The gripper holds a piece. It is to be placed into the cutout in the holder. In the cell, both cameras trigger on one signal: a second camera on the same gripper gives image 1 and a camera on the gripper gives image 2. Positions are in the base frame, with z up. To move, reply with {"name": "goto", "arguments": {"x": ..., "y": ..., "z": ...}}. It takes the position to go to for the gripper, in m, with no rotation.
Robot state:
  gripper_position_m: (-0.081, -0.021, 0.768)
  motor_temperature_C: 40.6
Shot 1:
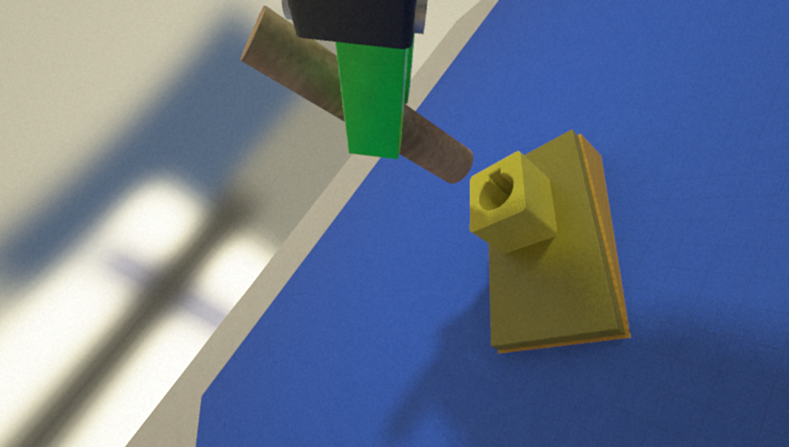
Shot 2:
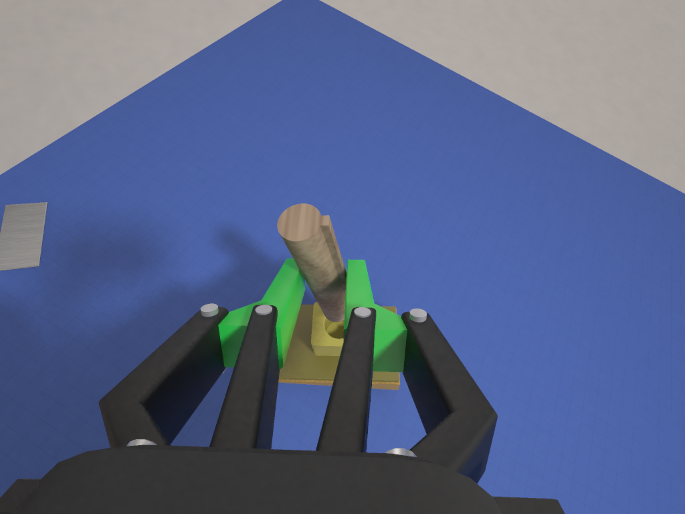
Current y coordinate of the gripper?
-0.021

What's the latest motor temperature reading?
40.6 C

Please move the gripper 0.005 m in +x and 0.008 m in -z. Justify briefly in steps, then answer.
Now at (-0.081, -0.021, 0.768)
Move by (0.005, 0.000, -0.008)
x: -0.081 + 0.005 = -0.076
y: -0.021 + 0.000 = -0.021
z: 0.768 - 0.008 = 0.760
Final answer: {"name": "goto", "arguments": {"x": -0.076, "y": -0.021, "z": 0.760}}
